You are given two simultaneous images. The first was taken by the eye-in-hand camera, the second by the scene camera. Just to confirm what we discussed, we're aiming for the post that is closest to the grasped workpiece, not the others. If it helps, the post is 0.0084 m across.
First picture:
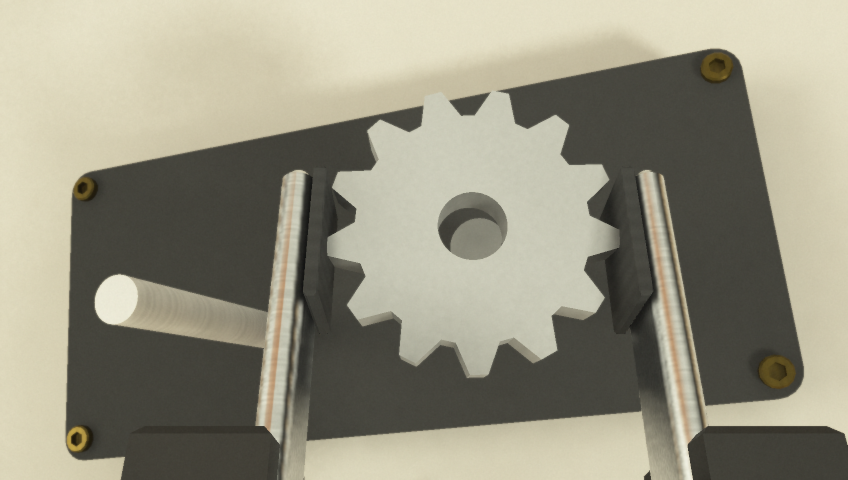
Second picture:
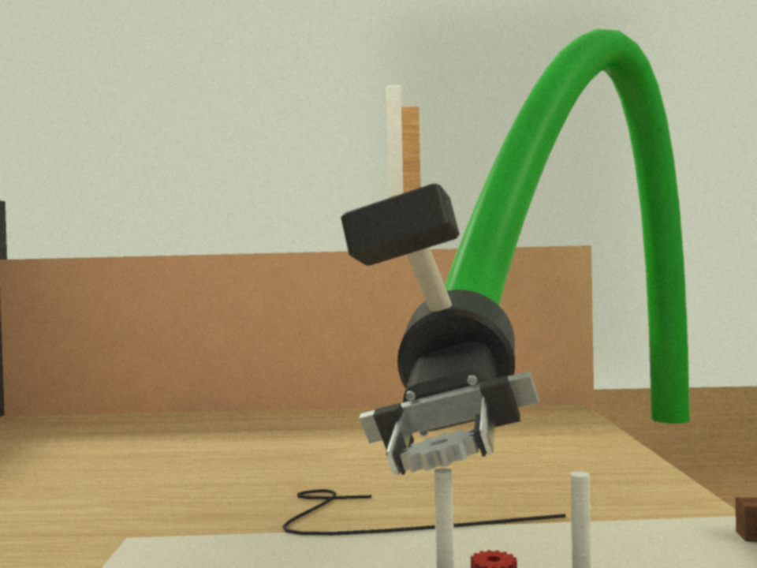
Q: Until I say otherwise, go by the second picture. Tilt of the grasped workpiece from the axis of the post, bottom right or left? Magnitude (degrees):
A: right, 15 degrees
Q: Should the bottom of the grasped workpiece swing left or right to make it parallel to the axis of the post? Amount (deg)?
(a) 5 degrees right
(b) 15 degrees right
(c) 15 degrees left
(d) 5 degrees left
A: c
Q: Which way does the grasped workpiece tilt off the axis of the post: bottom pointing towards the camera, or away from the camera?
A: towards
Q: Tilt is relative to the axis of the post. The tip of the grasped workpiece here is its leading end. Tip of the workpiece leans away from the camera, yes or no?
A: No
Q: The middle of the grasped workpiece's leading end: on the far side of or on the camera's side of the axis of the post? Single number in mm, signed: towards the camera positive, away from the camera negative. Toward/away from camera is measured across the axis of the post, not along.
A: -0.3
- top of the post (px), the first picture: (478, 245)
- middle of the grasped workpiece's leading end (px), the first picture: (469, 239)
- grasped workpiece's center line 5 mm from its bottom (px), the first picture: (471, 230)
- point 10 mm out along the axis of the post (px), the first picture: (463, 230)
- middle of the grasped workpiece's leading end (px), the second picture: (442, 457)
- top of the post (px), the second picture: (443, 470)
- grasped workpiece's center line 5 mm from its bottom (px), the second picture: (439, 447)
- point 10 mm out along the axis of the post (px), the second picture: (442, 449)
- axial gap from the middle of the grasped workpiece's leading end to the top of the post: 6.1 mm
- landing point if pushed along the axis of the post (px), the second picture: (443, 470)
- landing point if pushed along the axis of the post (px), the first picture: (477, 247)
